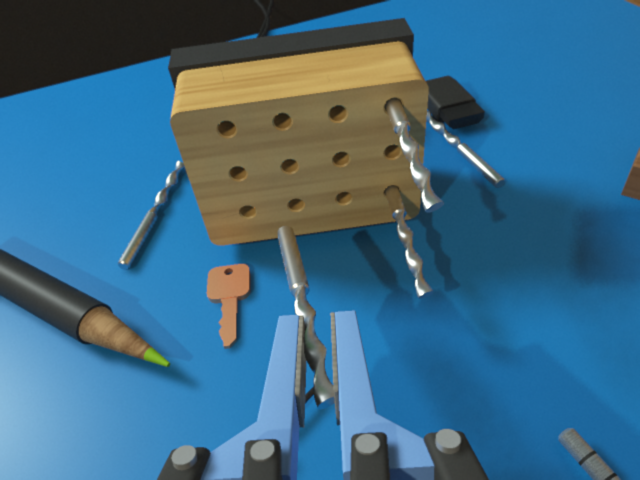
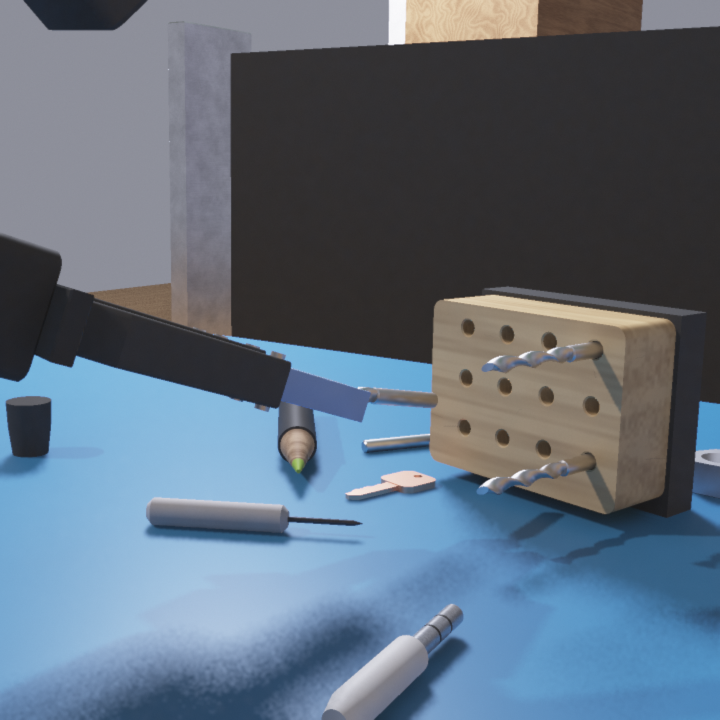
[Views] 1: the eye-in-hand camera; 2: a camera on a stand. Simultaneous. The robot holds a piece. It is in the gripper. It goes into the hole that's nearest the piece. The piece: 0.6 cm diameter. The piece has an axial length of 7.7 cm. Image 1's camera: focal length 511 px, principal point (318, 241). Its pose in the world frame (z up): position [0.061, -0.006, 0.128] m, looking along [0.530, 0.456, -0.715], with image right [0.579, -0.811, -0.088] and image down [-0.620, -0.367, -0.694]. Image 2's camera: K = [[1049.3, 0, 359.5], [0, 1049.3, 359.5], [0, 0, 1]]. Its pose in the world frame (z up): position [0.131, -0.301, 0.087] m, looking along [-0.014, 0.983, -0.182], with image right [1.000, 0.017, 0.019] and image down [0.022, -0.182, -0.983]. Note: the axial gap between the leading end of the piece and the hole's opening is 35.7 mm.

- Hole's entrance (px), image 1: (289, 166)
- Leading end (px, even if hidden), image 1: (285, 232)
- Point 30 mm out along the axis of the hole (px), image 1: (295, 216)
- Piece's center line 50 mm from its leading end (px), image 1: (308, 325)
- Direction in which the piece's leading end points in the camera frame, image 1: [-0.19, -0.54, 0.82]
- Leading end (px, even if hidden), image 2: (432, 400)
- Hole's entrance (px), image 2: (504, 386)
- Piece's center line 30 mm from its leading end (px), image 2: (381, 396)
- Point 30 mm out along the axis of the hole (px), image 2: (451, 396)
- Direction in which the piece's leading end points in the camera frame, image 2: [0.67, 0.08, 0.74]
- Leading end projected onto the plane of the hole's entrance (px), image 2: (496, 388)
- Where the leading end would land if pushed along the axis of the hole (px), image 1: (279, 171)

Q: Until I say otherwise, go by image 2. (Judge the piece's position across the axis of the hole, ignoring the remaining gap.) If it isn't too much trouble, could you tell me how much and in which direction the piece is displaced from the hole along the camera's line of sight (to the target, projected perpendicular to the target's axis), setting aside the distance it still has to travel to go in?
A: 4.7 mm away from the camera

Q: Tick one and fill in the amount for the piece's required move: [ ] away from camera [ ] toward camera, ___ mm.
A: Toward camera, 4.7 mm

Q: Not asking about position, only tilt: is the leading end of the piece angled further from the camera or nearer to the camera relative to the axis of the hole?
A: Further

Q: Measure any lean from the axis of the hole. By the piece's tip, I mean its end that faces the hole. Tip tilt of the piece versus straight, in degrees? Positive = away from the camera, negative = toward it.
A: +9°

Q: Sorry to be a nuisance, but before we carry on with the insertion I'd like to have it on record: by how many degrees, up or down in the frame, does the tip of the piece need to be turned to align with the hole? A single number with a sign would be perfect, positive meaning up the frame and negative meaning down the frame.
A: +9°

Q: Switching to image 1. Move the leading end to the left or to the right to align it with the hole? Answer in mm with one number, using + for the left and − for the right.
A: -4.3

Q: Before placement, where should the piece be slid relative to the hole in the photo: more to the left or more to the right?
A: It should be slid more to the right.

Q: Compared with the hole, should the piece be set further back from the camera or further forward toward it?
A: Further forward

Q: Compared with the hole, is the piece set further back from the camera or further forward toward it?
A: Further back

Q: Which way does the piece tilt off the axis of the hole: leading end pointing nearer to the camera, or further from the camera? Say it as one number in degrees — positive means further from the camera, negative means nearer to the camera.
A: 12

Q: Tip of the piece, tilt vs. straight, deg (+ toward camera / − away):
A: -12°
